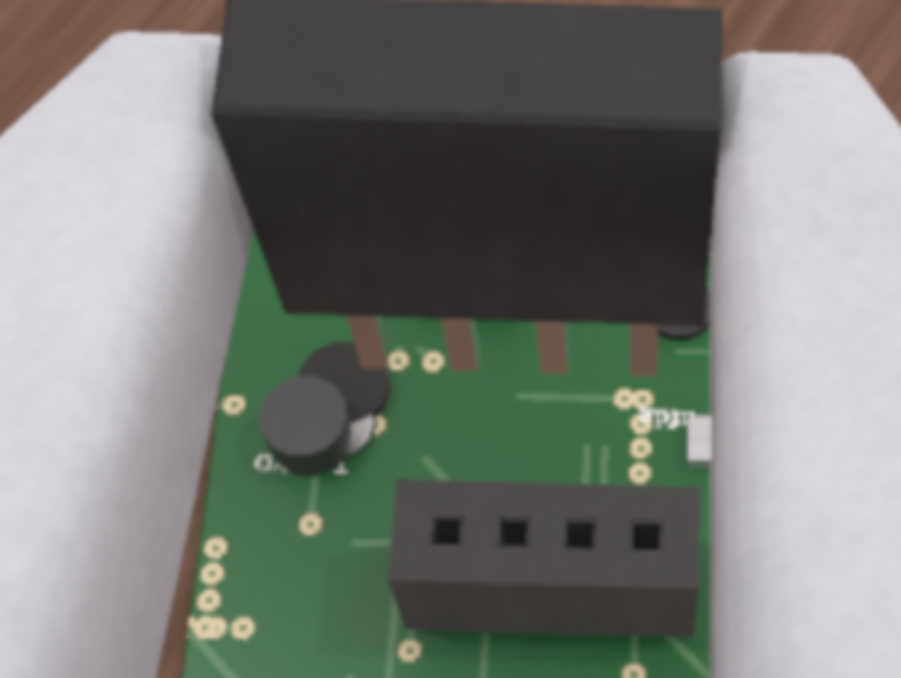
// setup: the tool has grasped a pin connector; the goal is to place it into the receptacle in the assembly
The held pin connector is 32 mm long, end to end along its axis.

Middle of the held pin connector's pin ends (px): (510, 359)
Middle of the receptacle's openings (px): (546, 533)
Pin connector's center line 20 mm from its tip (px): (488, 191)
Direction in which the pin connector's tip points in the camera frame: [-0.03, 0.41, 0.91]
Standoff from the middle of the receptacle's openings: 39.2 mm
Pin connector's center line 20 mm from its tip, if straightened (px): (486, 184)
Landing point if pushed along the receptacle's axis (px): (539, 577)

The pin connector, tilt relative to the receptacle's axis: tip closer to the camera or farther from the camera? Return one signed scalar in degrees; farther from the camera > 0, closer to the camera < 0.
1

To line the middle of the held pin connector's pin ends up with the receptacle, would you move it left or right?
Right

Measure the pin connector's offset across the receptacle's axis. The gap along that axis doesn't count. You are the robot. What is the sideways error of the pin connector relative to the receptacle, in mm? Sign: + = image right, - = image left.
-0.9 mm

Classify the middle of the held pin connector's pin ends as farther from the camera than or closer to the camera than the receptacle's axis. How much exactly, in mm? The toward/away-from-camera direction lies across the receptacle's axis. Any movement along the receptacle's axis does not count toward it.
3.5 mm closer

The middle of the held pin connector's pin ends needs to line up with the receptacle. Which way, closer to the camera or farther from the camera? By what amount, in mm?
3.5 mm farther

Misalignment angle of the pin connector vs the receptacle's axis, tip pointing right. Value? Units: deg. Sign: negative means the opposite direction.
0

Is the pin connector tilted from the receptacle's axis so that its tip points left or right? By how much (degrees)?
0 degrees
